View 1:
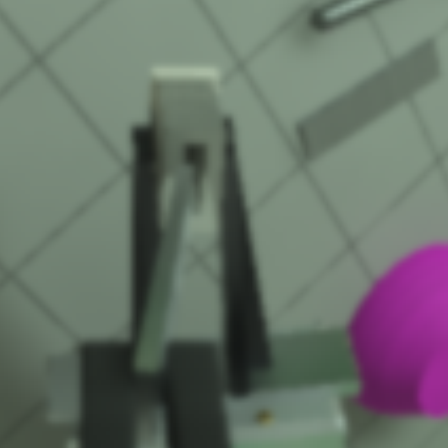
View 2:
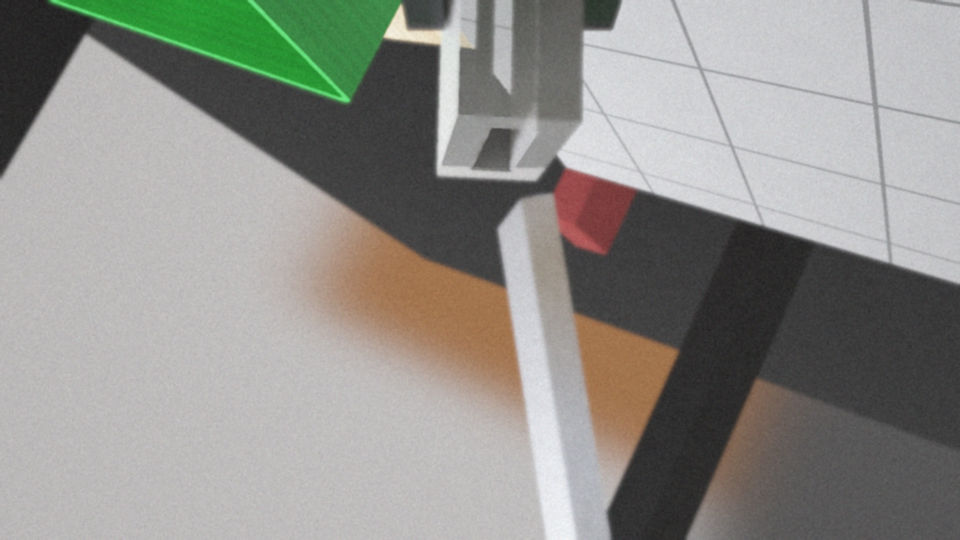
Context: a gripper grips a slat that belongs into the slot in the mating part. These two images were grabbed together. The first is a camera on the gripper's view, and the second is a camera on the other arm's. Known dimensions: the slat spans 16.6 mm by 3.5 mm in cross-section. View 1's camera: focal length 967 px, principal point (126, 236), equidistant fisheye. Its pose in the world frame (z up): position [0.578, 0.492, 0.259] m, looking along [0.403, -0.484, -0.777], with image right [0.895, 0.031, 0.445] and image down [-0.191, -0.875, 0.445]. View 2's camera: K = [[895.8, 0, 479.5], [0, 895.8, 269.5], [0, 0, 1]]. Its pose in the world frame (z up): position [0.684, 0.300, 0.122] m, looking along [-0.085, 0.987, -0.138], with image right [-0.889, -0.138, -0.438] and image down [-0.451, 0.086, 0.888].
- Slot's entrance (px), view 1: (193, 181)
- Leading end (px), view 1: (184, 199)
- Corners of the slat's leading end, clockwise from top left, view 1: (177, 164), (194, 165), (190, 232), (174, 231)
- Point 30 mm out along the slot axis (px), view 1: (207, 255)
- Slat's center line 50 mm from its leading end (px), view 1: (156, 342)
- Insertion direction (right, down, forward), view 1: [-0.03, -0.53, 0.85]
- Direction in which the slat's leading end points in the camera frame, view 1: [0.14, -0.52, 0.84]
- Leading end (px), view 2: (523, 211)
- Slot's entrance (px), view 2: (501, 151)
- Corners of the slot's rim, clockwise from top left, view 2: (492, 128), (535, 131), (509, 171), (472, 169)
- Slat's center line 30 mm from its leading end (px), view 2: (566, 476)
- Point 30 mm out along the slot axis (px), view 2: (496, 414)
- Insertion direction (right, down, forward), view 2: [0.02, -0.99, 0.14]
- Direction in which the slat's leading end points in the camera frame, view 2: [-0.15, -0.98, 0.12]
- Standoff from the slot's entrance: 7.0 mm
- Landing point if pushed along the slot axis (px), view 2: (524, 151)
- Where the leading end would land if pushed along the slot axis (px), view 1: (181, 183)

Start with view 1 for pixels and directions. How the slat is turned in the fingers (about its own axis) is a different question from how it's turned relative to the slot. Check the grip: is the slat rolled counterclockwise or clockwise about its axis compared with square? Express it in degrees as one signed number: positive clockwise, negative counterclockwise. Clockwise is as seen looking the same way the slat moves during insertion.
0.0

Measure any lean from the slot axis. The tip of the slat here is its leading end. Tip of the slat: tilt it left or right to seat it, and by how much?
Left by 9.9°

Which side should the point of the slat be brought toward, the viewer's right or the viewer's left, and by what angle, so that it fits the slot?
The viewer's left, 9.9°

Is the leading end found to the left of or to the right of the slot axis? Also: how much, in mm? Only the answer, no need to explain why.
Left, 2.6 mm

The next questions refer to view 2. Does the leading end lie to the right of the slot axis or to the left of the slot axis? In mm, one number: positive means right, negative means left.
2.6

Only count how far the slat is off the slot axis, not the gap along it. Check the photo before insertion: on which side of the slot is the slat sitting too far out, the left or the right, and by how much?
The right, 2.6 mm
